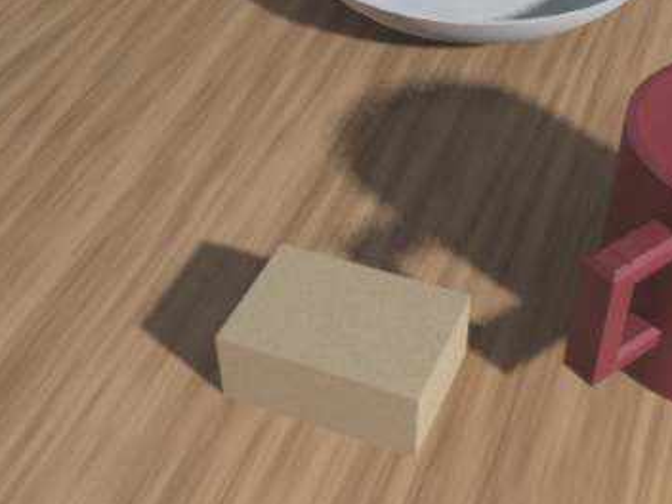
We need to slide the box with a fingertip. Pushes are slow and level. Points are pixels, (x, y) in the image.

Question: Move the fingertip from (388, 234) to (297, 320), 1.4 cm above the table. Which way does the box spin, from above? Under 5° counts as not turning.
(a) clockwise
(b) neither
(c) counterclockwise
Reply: c
